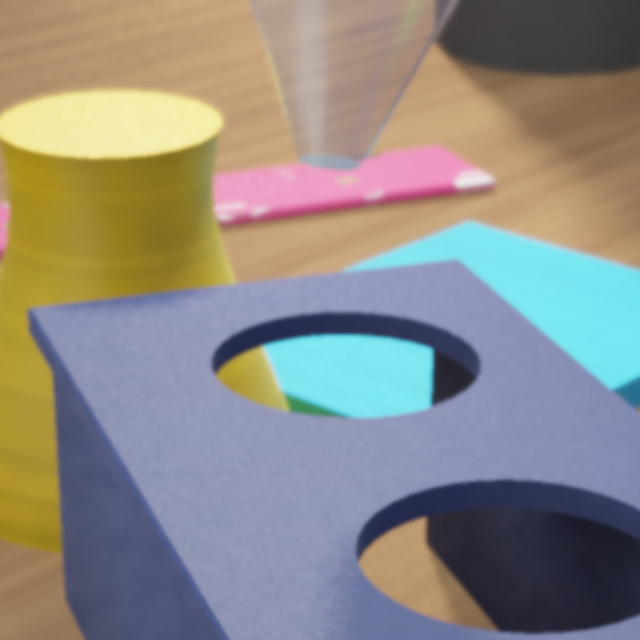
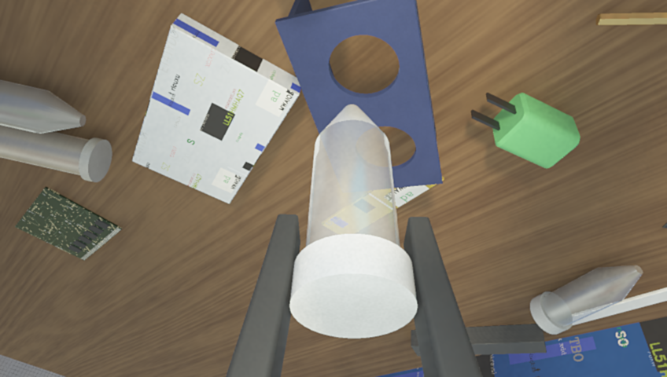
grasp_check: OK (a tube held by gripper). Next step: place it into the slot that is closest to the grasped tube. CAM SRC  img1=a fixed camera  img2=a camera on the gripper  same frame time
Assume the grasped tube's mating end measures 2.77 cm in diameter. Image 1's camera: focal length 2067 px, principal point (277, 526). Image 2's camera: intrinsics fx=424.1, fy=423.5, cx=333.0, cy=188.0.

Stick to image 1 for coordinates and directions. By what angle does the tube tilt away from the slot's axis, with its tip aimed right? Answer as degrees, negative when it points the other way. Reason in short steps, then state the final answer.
Tip at (329, 162)
10 mm back along its center line: (340, 71)
If it were straight, that would be at (330, 71)
The difference has a component of 9.9 px right
At about 9.39 px/mm, that's 9.9 / 9.39 = 1.1 mm
Its rear end leans asin(1.1 / 10) = 6° that way, so its tip points left
Final answer: -6
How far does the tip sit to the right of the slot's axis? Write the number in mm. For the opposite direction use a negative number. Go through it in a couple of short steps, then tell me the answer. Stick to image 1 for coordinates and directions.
Tip at (329, 162), slot at (346, 361)
Gap along the axis ≈ 25.4 mm
Pushed straight in, it lands at (327, 378)
Its miss has a component of 18.7 px left
Scale that way ≈ 8.68 px/mm
Offset = 18.7 / 8.68 = 2.2 mm
Final answer: -2.2
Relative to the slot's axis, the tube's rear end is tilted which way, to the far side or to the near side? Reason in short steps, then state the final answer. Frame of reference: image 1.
If it were straight, the tube would be seen about 72° from end-on
It's seen about 76° from end-on
Its rear end leans 76 - 72 = 4° to the far side, so its tip points to the near side
Final answer: far side
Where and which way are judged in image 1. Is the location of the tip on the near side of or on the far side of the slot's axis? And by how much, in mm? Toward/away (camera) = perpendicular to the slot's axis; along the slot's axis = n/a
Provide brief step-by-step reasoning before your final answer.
Image 1: tip at (329, 162), slot at (346, 361)
Image 2: tip at (351, 111), slot at (363, 68)
Let g be the gap along the axis, d the offset away from image 1's camera, and s the offset to the right in image 1
s ≈ -2.2 mm
In image 1 it looks 21.5 mm out along the axis: 0.92 g + 0.39 d = 21.5
In image 2 it looks 17.7 mm out along the axis: 0.53 g - 0.85 d - 0.02 s = 17.7
Solving: g = 25.4 mm, d = -4.9 mm
Final answer: 4.9 mm to the near side
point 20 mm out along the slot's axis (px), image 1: (348, 196)
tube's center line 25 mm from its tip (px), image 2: (352, 150)
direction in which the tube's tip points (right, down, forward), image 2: [0.03, -0.71, 0.71]
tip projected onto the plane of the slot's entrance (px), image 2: (357, 77)
